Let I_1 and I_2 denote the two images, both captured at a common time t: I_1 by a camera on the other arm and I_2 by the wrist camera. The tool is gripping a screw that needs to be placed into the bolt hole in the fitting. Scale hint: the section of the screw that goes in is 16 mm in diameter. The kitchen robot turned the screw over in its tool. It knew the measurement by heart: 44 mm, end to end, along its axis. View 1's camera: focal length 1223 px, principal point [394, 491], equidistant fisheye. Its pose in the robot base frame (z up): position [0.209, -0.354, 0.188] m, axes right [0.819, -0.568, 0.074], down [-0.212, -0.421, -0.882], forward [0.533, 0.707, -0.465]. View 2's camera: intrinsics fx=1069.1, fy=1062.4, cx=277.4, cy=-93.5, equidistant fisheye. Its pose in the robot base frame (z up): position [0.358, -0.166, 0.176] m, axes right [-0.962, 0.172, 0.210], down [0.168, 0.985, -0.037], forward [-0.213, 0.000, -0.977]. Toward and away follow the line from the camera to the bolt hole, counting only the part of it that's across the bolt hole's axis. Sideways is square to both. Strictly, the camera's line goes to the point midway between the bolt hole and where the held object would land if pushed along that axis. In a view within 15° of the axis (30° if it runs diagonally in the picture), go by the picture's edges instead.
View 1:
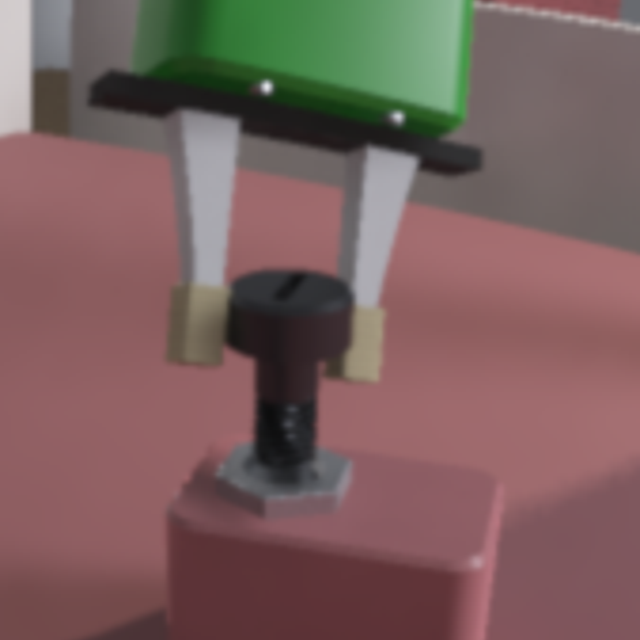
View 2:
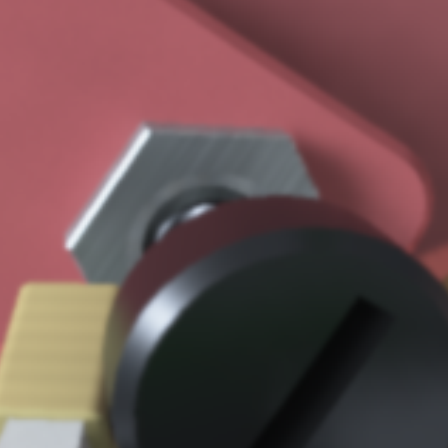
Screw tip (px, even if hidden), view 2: [215, 259]
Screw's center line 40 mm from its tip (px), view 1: [289, 301]
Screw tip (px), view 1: [284, 458]
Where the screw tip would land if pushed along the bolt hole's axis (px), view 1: [284, 466]
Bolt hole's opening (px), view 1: [284, 466]
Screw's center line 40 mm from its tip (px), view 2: [294, 392]
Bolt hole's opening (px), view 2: [211, 253]
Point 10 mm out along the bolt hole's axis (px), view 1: [286, 428]
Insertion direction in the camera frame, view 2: [-0.21, 0.04, 0.98]
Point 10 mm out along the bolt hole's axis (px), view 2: [224, 278]
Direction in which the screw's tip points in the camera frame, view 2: [-0.22, 0.04, 0.98]
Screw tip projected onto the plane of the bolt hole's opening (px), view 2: [212, 253]
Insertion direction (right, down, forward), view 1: [-0.07, 0.88, 0.47]
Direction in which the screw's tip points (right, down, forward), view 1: [-0.07, 0.88, 0.47]
